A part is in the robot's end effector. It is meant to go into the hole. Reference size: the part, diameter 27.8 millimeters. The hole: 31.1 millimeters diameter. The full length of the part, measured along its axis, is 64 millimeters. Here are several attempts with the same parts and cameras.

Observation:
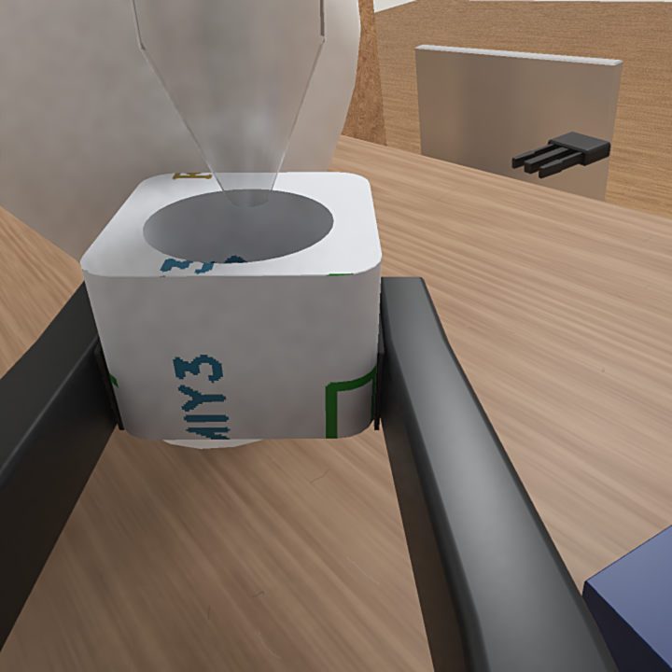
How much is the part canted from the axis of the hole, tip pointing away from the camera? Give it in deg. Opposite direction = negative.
+1
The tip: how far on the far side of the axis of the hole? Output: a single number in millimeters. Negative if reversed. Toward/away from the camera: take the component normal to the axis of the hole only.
+7
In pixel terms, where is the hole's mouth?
[239, 221]
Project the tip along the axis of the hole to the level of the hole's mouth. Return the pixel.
[249, 205]

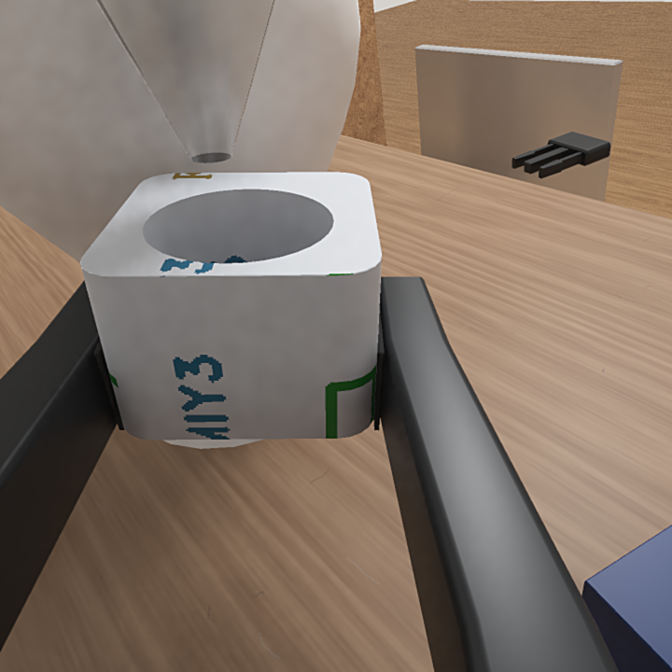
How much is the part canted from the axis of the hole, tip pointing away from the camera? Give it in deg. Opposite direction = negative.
-3
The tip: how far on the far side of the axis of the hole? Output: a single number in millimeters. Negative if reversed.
+11
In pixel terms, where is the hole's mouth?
[239, 221]
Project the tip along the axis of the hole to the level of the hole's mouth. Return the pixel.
[216, 199]

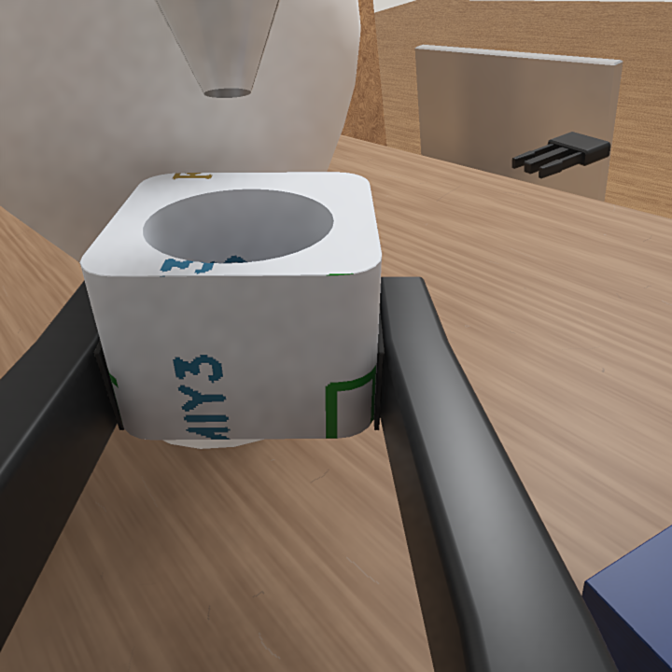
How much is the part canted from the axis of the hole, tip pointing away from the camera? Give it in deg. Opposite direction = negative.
0
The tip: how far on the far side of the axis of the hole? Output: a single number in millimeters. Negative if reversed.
0
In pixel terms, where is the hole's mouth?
[239, 221]
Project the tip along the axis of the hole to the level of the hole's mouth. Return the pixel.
[239, 221]

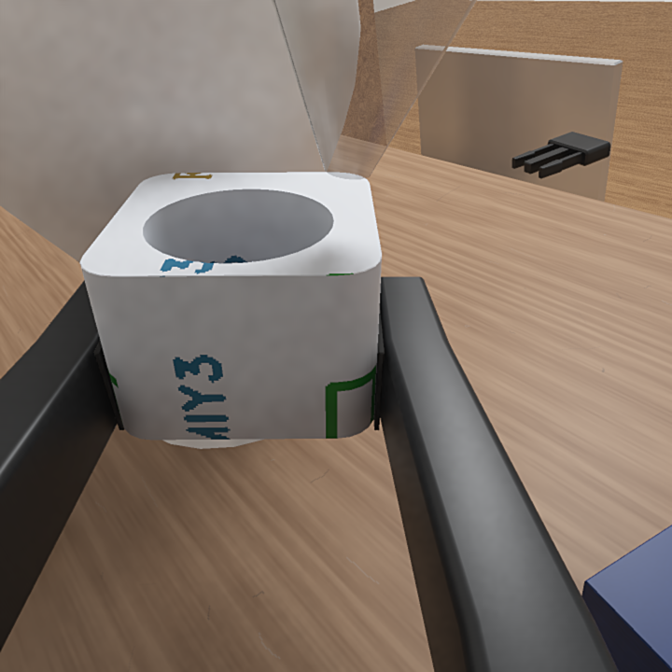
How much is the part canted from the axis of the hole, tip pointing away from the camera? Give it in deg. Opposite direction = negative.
+1
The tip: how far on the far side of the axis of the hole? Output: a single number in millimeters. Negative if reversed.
-7
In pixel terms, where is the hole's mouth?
[239, 221]
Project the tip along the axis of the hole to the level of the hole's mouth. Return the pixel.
[347, 234]

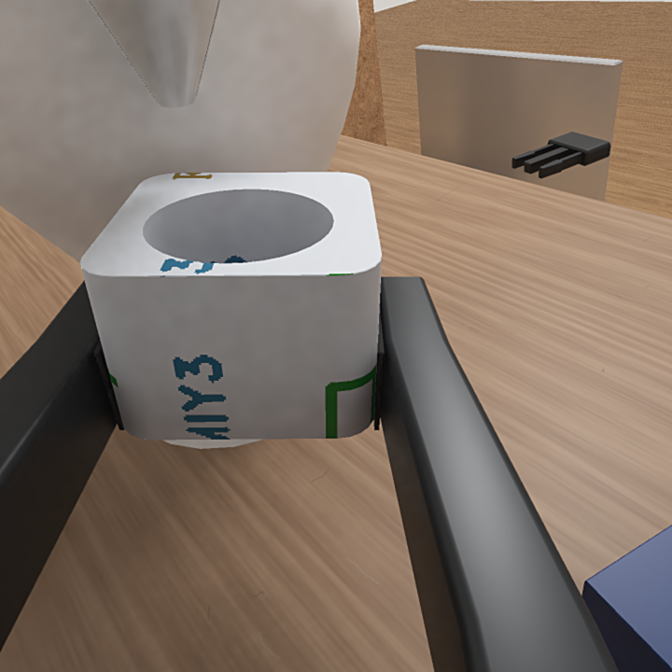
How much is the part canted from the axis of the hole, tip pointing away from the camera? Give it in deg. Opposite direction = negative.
+11
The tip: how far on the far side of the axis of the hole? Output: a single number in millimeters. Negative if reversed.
+21
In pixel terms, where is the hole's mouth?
[239, 221]
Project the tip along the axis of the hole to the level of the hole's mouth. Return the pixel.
[188, 182]

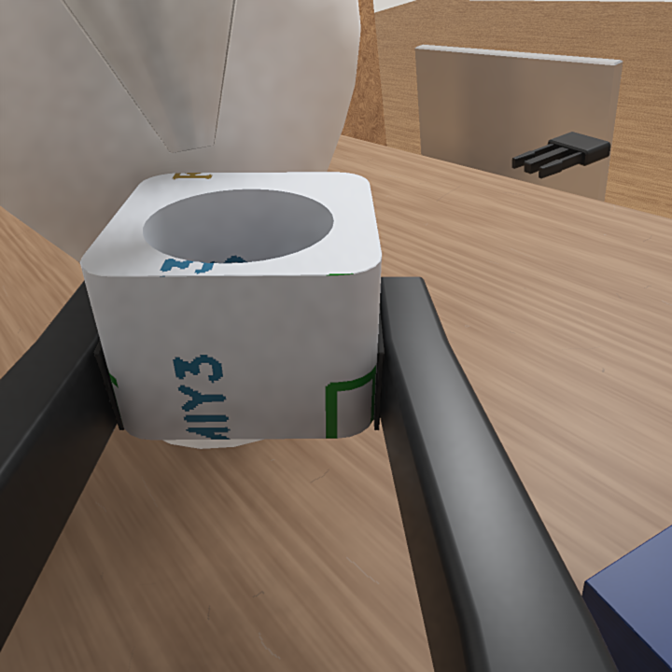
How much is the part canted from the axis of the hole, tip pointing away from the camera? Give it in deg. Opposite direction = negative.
-15
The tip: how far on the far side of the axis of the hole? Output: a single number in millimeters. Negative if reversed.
+2
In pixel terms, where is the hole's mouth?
[239, 221]
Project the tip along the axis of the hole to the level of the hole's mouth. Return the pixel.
[201, 218]

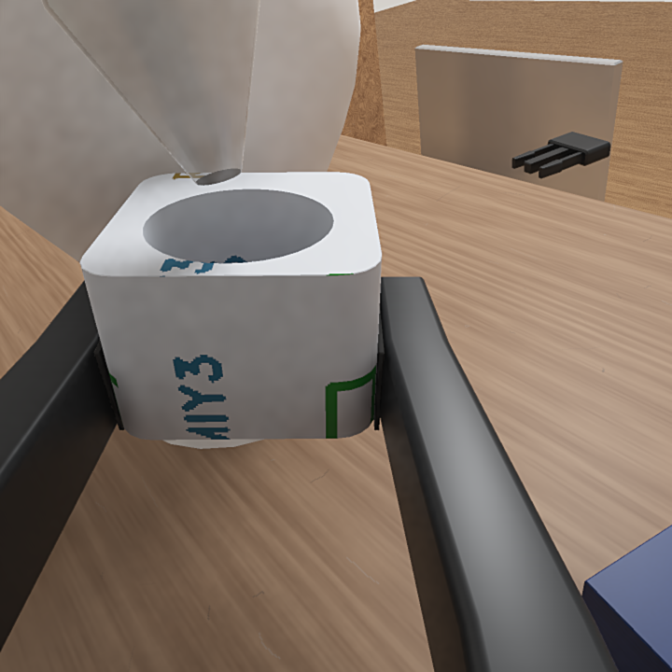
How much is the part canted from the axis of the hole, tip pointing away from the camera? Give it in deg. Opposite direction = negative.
-4
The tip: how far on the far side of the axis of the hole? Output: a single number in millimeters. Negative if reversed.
-6
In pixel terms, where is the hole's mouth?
[239, 221]
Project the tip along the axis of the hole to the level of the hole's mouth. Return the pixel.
[225, 238]

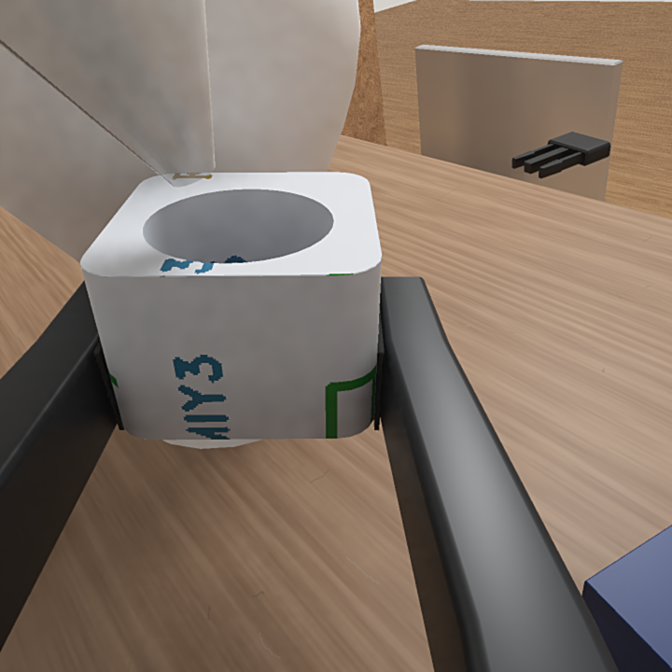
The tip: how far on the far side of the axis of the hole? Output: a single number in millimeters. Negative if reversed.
-4
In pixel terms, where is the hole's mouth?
[239, 221]
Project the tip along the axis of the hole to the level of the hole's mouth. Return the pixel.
[201, 234]
